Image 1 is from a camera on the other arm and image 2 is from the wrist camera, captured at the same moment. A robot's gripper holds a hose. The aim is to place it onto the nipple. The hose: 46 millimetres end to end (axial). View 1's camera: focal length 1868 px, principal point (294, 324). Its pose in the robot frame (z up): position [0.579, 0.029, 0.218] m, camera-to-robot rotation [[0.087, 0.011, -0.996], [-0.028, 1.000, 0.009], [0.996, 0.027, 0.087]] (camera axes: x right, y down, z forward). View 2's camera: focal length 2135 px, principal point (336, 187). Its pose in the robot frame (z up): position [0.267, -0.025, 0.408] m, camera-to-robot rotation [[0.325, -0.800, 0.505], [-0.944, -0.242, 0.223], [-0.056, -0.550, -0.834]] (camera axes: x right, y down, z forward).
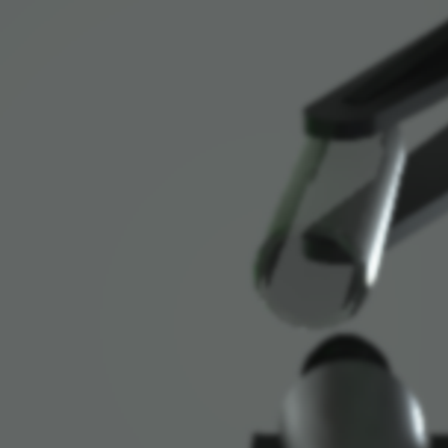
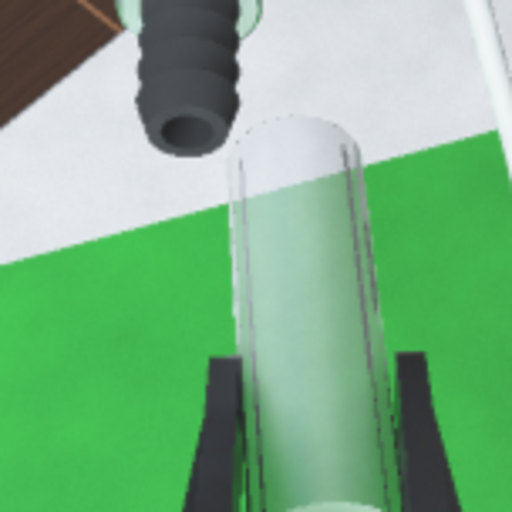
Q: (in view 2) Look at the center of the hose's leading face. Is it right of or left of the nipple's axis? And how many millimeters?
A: 10 mm right
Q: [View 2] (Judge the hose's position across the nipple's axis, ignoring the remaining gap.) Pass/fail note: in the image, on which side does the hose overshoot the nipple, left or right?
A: Right
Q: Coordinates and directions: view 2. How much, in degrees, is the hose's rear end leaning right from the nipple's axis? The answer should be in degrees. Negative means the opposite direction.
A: 2.6
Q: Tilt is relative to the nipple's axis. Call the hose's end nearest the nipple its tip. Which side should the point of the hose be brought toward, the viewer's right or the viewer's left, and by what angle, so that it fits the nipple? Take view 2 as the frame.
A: The viewer's right, 2.6°
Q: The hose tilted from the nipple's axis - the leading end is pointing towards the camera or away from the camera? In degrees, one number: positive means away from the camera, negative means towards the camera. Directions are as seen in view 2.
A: 7.9
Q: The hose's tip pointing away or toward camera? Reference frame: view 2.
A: away
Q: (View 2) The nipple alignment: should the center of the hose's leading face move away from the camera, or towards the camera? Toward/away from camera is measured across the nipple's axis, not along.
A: Towards
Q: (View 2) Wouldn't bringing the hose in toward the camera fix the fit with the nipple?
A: Yes
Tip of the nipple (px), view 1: (345, 365)
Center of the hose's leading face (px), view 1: (311, 277)
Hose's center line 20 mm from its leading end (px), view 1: (332, 214)
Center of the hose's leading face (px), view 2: (294, 163)
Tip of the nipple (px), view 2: (187, 132)
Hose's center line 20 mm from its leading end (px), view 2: (308, 316)
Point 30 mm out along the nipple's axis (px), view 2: (181, 398)
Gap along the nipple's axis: 1 mm
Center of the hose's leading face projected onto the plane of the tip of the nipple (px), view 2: (294, 154)
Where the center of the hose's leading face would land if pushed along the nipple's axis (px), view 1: (311, 280)
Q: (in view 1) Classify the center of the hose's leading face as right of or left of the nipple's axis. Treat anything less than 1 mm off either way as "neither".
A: Left
